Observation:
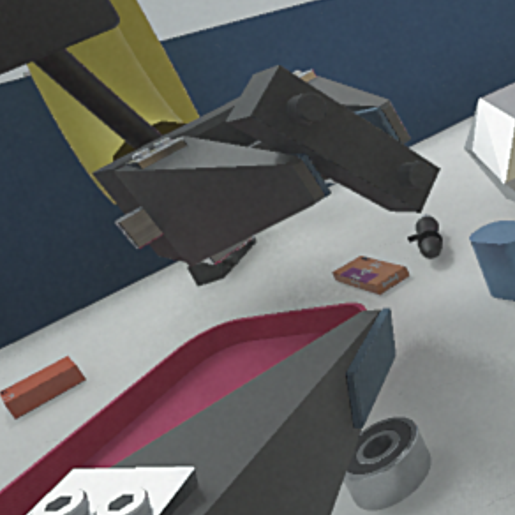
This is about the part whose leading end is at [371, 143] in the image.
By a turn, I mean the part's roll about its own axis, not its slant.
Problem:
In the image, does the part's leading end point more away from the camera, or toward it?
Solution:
toward
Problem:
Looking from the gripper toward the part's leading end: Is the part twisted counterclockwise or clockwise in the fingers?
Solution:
clockwise
